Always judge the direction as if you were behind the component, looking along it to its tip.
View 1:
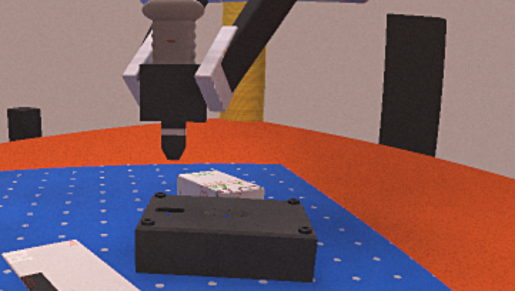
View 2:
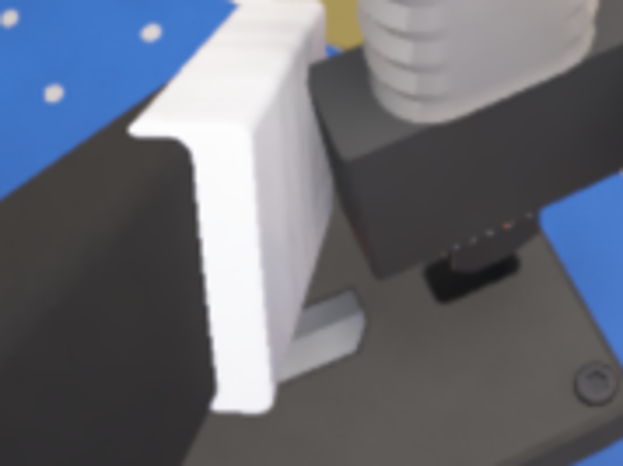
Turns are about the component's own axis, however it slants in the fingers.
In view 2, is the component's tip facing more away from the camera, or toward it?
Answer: away
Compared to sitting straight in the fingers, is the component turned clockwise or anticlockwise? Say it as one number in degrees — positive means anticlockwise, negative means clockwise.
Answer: 26
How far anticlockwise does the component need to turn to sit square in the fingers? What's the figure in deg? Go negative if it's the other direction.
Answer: -26
